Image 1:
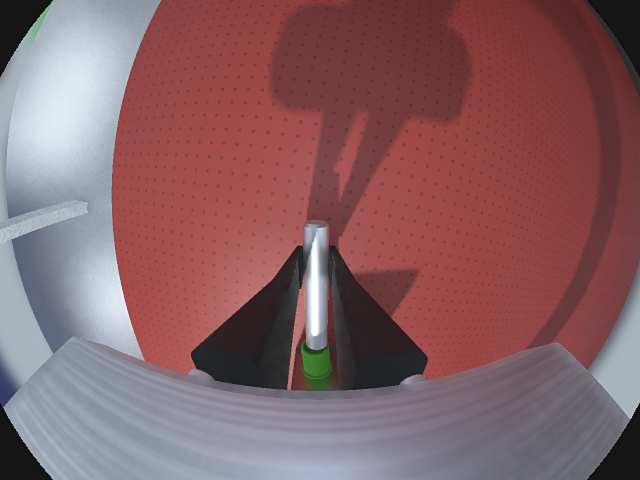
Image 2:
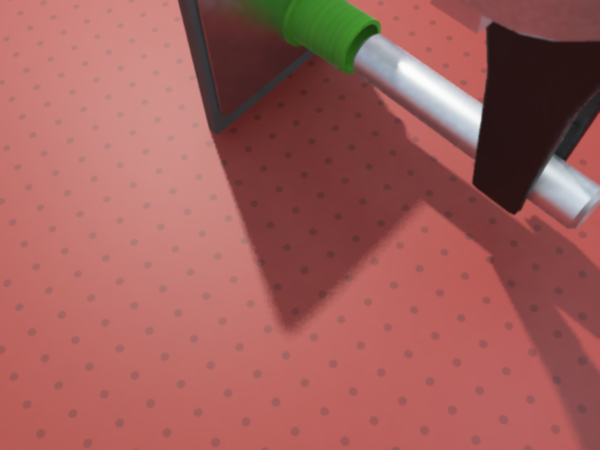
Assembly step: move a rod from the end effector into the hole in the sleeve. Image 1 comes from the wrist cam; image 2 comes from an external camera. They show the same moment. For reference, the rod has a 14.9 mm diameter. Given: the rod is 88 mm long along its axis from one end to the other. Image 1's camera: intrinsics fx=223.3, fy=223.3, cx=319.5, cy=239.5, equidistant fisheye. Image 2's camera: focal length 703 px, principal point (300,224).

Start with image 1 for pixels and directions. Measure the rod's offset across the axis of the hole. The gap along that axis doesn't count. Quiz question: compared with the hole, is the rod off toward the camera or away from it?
Toward it
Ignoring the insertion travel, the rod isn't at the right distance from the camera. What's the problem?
It's too close to the camera.
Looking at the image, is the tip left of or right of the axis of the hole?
right
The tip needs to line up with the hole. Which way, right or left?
left
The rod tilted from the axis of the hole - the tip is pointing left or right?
left
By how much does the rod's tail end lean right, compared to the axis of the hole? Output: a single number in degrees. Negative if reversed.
3
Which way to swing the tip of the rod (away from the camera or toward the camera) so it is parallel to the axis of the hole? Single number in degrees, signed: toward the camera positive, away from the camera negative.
0
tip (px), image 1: (316,344)
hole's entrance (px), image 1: (314,345)
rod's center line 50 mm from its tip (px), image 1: (316,283)
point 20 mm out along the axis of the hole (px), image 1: (313,325)
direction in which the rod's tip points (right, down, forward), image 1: [0.00, 0.96, 0.28]
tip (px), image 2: (365,51)
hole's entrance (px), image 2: (361,47)
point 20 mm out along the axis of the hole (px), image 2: (408,78)
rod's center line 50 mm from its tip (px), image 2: (485,137)
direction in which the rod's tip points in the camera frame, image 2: [-0.69, -0.61, 0.38]
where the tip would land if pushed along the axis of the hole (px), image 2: (358,47)
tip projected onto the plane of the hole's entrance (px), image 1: (316,347)
